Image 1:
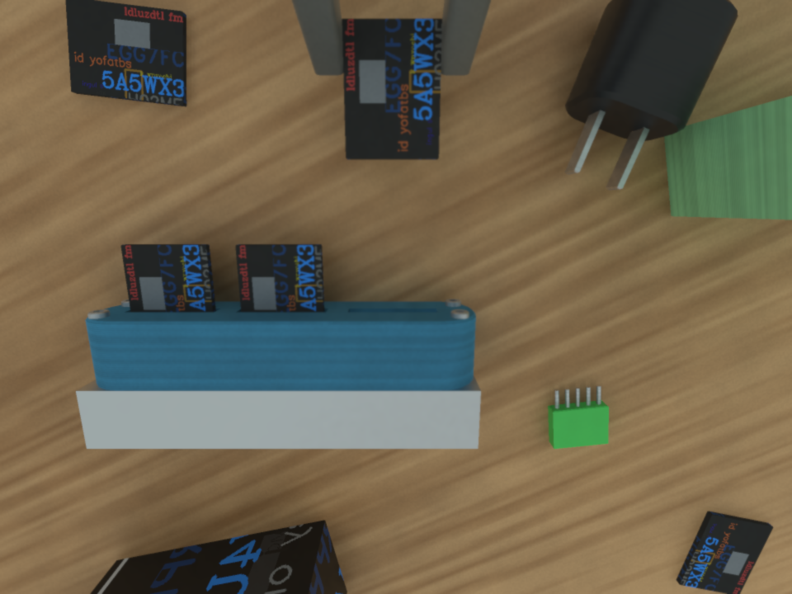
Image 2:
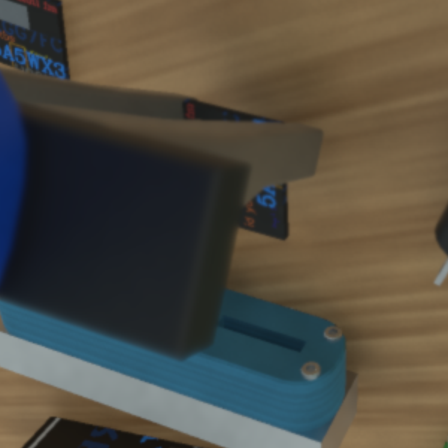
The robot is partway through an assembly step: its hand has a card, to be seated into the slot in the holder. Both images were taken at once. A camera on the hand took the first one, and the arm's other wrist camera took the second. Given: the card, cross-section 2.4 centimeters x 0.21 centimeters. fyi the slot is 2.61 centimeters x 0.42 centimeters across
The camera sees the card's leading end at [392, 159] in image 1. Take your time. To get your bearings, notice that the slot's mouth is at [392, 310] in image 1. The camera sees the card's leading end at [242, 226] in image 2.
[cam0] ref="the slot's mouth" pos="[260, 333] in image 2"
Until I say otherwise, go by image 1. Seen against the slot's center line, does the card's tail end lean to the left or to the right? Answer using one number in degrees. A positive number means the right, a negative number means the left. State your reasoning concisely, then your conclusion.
Leading end at [392, 159]
30 mm back along its center line: [392, 29]
If it were straight, that would be at [392, 29]
The difference has a component of 0.0 px to the left
At about 4.11 px/mm, that's 0.0 / 4.11 = 0.0 mm
Its tail end leans asin(0.0 / 30) = 0° that way
So: 0

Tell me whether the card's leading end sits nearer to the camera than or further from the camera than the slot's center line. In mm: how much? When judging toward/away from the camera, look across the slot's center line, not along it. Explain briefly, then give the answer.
Image 1: leading end at [392, 159], slot at [392, 310]
Image 2: leading end at [242, 226], slot at [260, 333]
Let g be the gap along the axis, d the offset away from image 1's camera, and s the offset to the right in image 1
s ≈ 0.0 mm
In image 1 it looks 39.2 mm out along the axis: 0.97 g + 0.25 d = 39.2
In image 2 it looks -2.7 mm across the axis (right is positive): 0.53 d + 0.85 s = -2.7
Solving: g = 41.7 mm, d = -5.1 mm
So: 5.1 mm nearer

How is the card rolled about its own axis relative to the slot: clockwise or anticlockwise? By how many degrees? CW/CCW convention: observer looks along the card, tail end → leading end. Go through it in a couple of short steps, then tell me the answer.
Across its leading end, its midline runs from [346, 159] to [438, 159]
Matched to the slot, that would run from [346, 159] to [438, 159]
So it's rolled about 0°
So: 0 deg
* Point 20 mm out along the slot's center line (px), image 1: [392, 241]
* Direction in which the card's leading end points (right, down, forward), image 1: [0.00, 0.98, 0.22]
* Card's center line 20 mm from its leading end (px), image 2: [236, 157]
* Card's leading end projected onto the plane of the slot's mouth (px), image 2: [251, 346]
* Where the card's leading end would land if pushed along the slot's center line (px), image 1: [392, 314]
